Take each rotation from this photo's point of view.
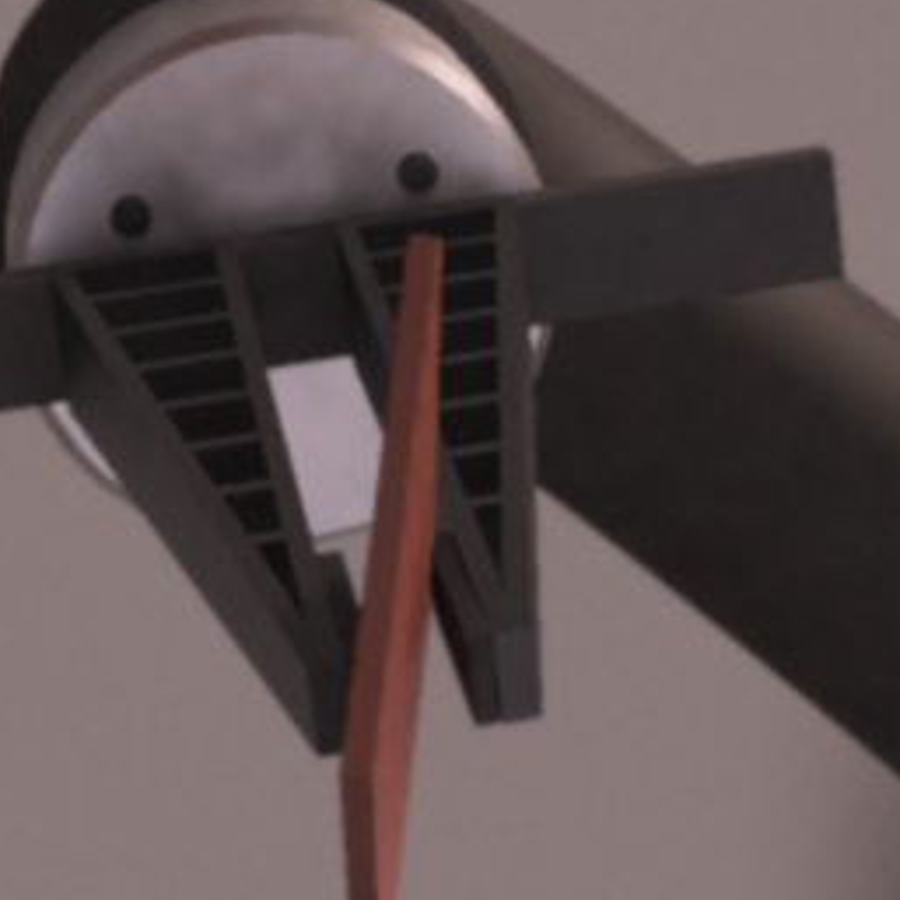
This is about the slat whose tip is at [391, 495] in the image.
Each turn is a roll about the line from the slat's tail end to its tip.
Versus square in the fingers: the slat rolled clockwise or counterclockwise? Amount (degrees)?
17° clockwise
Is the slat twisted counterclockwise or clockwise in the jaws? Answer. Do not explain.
Clockwise
